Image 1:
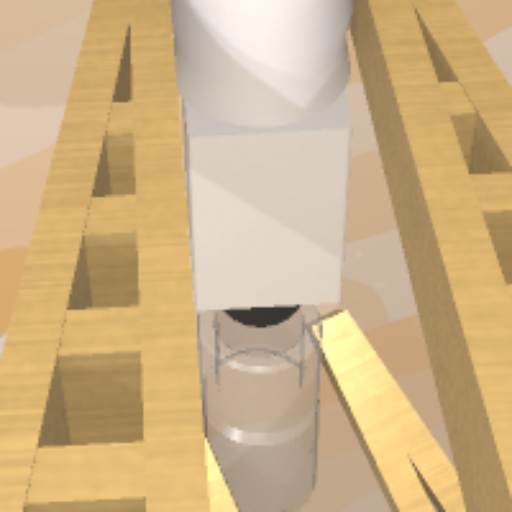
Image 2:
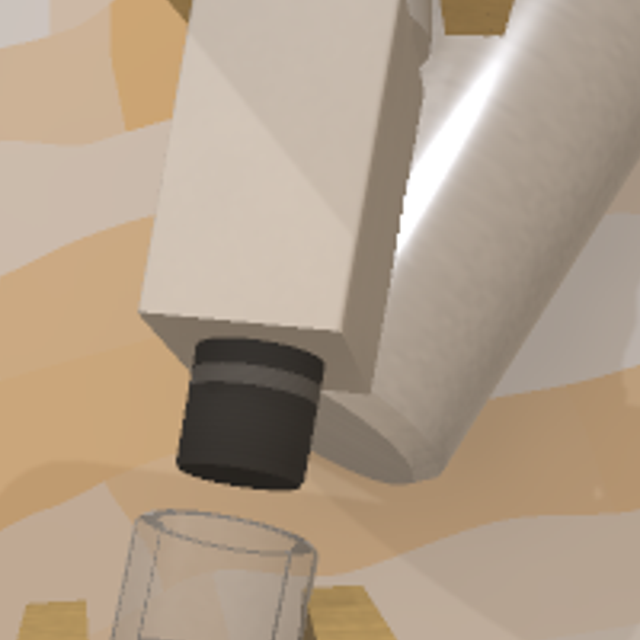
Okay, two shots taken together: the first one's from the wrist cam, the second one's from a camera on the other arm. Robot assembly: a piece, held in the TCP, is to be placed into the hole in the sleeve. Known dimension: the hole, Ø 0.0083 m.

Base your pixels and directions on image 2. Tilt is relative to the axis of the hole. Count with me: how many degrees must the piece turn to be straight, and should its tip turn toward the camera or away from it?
4 degrees, toward the camera.
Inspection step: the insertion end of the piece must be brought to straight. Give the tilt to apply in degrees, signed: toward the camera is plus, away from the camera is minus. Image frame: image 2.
4°
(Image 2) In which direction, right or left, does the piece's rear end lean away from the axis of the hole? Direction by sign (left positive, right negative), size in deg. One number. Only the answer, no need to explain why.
1
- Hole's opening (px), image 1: (259,320)
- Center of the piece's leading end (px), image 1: (259,293)
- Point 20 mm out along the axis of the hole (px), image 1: (259,155)
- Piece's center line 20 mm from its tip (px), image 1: (259,134)
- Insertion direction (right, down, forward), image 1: [0.06, 0.83, 0.55]
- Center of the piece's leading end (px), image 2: (238,477)
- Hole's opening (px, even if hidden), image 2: (227,533)
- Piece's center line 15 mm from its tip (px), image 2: (280,239)
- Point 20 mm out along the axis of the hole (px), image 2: (289,224)
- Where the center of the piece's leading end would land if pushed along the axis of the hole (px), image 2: (227,533)
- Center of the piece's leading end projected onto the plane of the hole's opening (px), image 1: (259,320)
